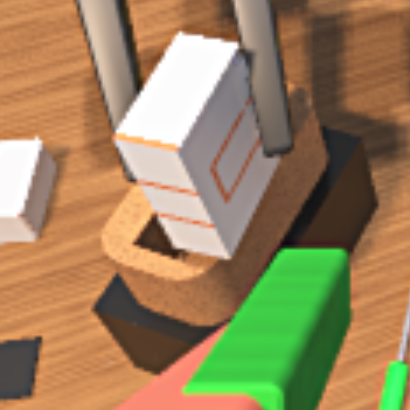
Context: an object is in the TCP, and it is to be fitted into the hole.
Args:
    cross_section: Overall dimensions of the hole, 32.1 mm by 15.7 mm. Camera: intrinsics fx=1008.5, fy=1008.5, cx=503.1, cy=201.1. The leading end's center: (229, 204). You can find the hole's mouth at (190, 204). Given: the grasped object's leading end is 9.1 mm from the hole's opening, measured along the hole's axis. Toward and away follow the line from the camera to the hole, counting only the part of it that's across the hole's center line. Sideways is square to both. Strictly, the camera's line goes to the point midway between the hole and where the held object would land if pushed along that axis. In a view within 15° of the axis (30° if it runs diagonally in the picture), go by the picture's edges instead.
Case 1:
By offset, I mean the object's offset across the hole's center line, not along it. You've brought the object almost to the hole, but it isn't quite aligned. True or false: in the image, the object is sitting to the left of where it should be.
False

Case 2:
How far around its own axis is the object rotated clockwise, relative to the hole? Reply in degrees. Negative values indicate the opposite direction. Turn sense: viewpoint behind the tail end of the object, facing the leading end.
-6

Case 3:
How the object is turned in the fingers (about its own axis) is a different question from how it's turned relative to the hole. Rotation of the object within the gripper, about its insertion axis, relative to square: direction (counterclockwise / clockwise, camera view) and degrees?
clockwise, 29°

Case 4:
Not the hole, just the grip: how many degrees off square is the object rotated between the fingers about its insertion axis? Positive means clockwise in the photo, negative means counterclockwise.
29°

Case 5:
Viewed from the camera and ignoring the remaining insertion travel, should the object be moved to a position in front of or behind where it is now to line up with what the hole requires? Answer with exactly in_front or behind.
behind

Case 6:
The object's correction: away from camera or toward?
Away from the camera.
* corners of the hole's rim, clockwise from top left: (196, 151), (247, 166), (183, 262), (131, 244)
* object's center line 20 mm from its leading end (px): (207, 155)
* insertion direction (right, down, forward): [0.04, 0.58, 0.81]
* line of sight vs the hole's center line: 40°
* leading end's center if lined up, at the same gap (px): (180, 184)
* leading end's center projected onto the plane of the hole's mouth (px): (239, 224)
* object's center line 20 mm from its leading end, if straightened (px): (207, 154)
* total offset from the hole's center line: 1.5 cm
